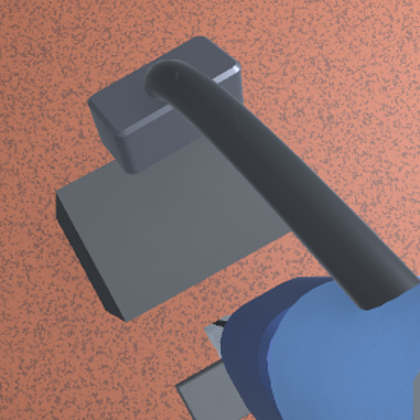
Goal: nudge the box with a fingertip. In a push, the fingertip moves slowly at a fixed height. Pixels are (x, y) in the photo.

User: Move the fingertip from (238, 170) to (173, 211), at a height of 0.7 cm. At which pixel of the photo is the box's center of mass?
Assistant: (155, 222)

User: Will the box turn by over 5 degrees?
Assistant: No
